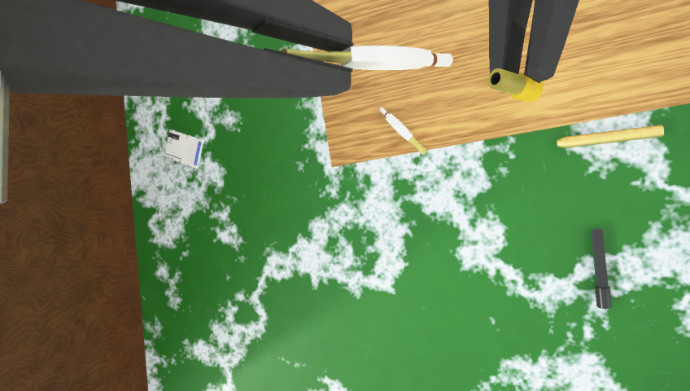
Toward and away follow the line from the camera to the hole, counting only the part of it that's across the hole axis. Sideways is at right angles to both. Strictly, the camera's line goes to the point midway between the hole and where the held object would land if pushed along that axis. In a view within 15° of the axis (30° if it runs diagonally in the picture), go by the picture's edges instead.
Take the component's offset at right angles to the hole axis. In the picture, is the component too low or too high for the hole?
It's too high in the picture.
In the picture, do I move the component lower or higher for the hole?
Move it lower in the picture.
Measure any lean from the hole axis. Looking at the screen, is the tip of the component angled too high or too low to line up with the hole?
Too high
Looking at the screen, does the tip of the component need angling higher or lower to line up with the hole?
Lower
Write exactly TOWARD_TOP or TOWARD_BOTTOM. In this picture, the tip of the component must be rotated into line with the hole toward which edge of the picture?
TOWARD_BOTTOM
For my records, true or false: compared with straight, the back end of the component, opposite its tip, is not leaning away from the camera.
True
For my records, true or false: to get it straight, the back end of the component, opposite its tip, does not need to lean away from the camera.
False
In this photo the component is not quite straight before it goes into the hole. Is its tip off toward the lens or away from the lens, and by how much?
Away from the lens, 8.1°
